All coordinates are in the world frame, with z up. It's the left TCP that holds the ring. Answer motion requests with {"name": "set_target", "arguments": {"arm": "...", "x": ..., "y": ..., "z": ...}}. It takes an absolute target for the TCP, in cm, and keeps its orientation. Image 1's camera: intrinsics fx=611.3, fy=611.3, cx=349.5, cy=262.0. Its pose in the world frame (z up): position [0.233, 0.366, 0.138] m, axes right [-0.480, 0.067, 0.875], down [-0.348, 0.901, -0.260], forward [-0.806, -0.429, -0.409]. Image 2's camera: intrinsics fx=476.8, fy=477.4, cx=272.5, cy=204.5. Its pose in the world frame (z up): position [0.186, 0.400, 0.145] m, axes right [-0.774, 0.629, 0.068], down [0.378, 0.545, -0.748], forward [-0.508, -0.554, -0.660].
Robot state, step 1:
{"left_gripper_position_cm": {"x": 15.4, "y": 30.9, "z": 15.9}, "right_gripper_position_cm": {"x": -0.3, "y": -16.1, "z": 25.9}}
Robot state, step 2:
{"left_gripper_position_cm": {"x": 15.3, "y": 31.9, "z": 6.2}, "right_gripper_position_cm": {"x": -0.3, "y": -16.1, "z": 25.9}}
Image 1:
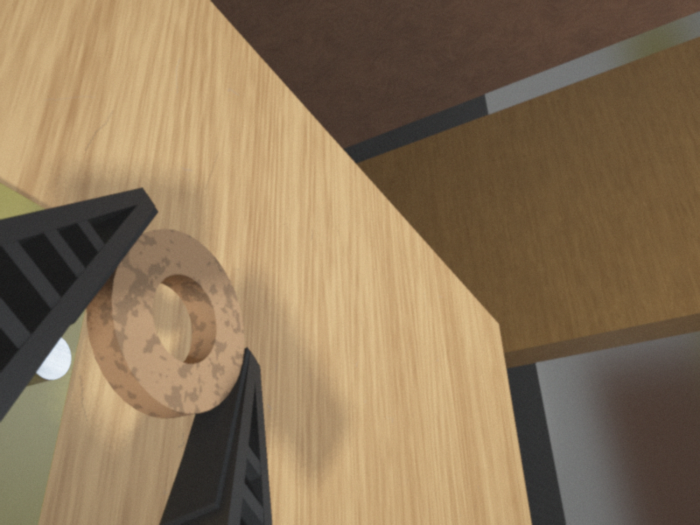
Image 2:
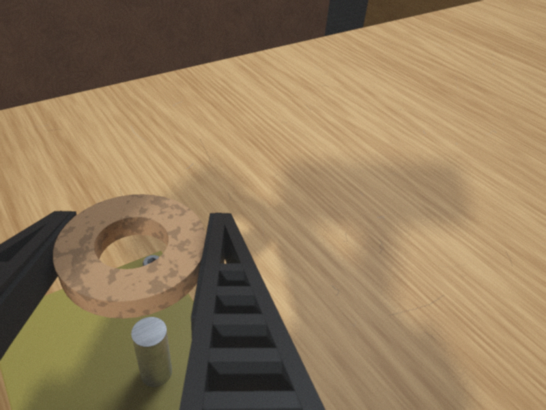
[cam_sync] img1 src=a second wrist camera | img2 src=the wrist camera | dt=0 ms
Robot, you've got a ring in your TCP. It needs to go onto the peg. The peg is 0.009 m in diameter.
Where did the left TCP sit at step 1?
{"x": 15.4, "y": 30.9, "z": 15.9}

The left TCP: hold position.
{"name": "set_target", "arguments": {"arm": "left", "x": 15.3, "y": 31.9, "z": 6.2}}

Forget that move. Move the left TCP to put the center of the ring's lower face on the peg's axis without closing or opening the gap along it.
{"name": "set_target", "arguments": {"arm": "left", "x": 15.3, "y": 31.8, "z": 6.2}}
